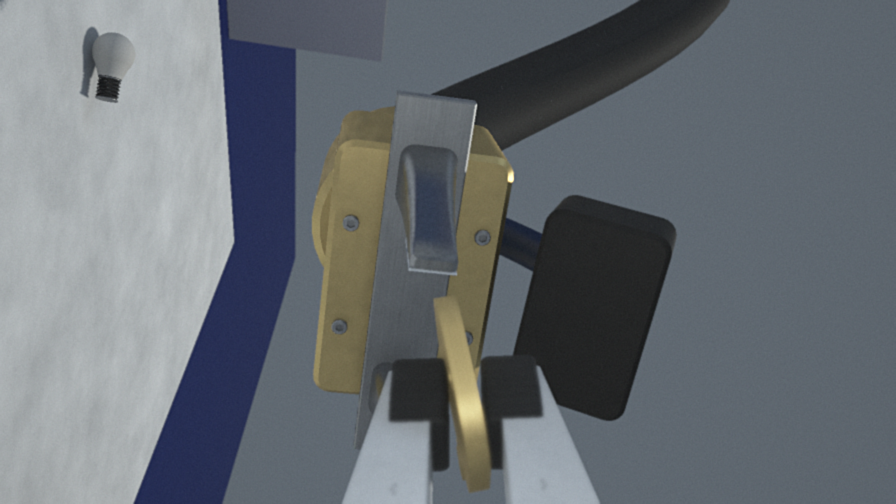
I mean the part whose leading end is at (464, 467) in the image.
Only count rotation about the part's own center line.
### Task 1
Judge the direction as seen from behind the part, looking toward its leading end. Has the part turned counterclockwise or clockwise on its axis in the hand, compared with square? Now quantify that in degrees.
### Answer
Counterclockwise, 10°
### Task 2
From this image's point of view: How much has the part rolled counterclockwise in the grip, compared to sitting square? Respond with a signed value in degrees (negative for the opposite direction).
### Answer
+10
